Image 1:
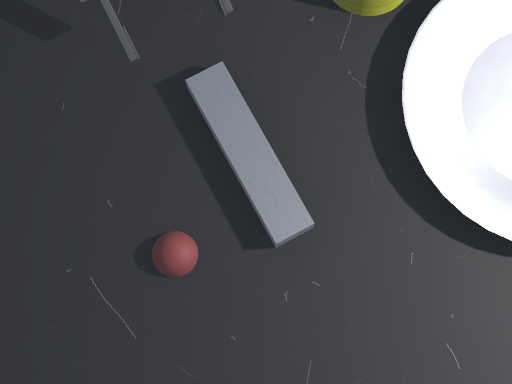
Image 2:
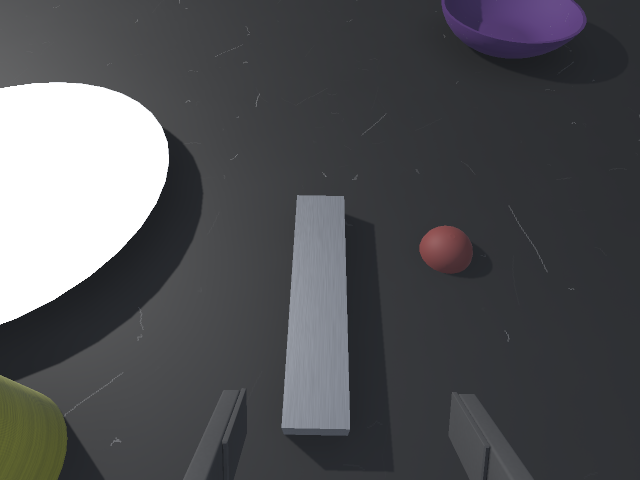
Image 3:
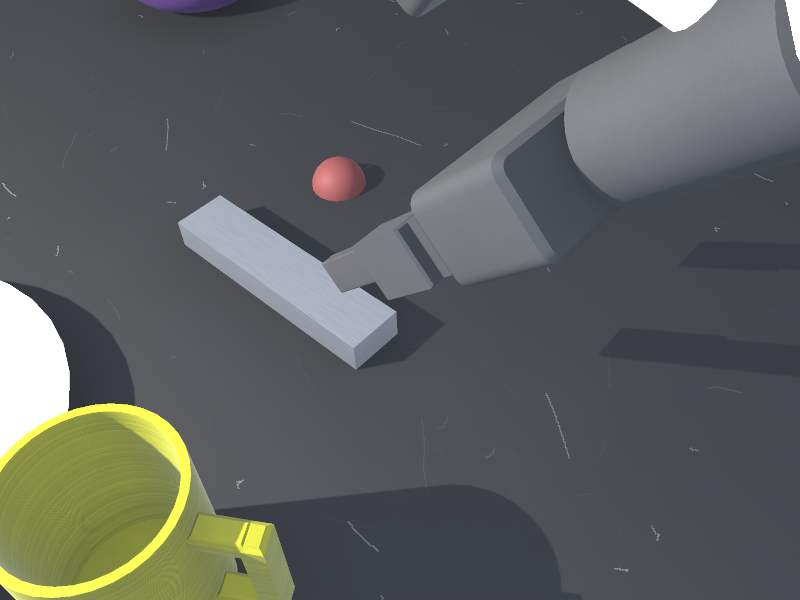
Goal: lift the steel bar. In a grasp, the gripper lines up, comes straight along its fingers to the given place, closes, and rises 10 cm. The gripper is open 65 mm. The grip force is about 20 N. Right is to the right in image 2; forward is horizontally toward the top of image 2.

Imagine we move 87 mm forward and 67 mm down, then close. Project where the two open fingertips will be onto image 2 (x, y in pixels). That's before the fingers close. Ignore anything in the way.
[278, 277] and [388, 278]

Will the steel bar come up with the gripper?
Yes
